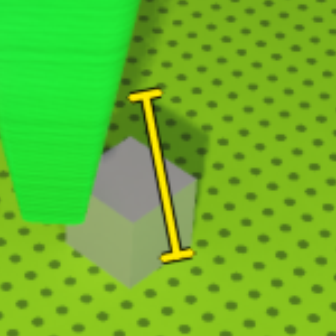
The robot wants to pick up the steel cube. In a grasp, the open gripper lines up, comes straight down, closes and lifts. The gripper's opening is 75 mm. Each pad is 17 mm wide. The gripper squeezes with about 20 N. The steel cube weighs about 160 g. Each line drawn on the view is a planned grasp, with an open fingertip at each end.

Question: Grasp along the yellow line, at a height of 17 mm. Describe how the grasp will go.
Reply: It slips out as the fingers close.
